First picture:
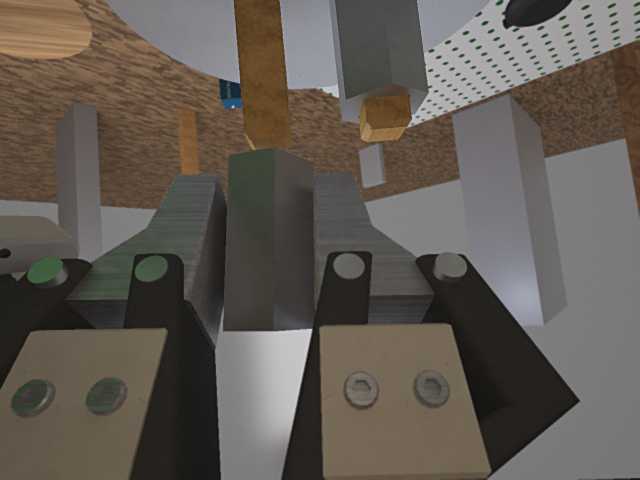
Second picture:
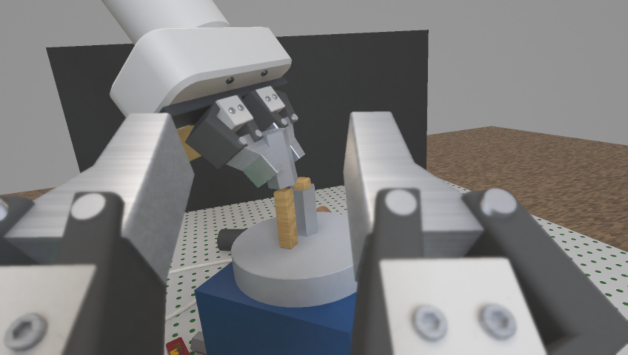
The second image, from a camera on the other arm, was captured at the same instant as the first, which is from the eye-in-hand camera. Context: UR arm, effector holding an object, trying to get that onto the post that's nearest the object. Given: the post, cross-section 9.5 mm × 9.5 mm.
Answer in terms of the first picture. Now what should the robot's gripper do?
Tilt the object's back end 5° right and 5° to the far side, pivoting on its leading end. Roll it 13° counterclockwise, as seen from its back end. Shift the object 0.5 mm right and 1.3 mm to the near side. Then slide it straight on.
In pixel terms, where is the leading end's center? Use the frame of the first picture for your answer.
[270, 166]
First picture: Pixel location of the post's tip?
[270, 144]
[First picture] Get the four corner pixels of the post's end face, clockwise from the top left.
[248, 139], [287, 136], [289, 149], [255, 152]
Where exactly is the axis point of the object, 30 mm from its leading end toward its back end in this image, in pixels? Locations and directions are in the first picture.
[268, 306]
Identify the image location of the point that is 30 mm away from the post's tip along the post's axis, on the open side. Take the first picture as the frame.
[282, 284]
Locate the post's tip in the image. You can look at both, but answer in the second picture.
[283, 189]
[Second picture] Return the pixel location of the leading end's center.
[283, 183]
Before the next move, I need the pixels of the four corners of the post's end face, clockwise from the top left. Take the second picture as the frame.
[274, 191], [281, 187], [291, 188], [285, 192]
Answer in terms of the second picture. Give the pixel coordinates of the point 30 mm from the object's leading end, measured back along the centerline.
[272, 138]
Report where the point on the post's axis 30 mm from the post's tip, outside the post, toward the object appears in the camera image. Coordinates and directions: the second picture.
[278, 144]
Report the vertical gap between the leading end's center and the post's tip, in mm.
4.3 mm
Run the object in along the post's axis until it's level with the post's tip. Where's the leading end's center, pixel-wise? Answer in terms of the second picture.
[284, 190]
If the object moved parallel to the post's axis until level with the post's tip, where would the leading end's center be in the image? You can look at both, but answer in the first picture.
[268, 147]
